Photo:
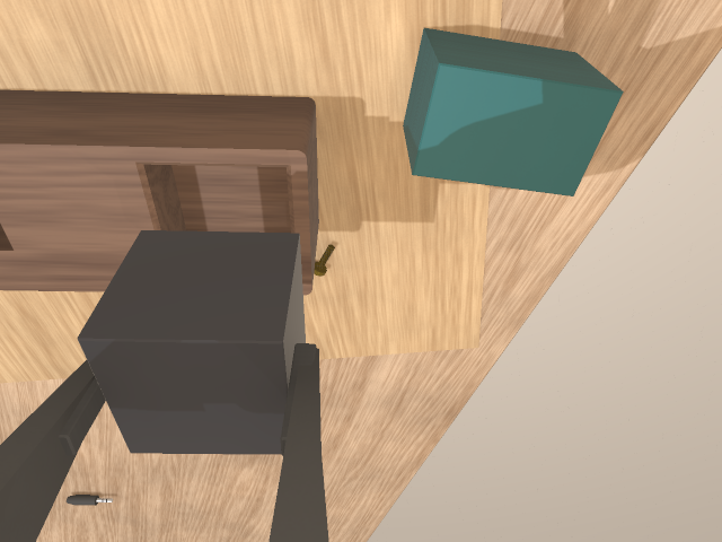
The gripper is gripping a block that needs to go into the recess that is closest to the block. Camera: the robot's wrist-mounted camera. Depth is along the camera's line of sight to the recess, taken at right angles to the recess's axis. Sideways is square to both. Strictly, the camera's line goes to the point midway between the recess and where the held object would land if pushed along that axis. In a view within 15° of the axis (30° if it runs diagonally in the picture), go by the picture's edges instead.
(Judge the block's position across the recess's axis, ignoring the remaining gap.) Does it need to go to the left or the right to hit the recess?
left
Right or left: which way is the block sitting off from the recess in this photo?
right
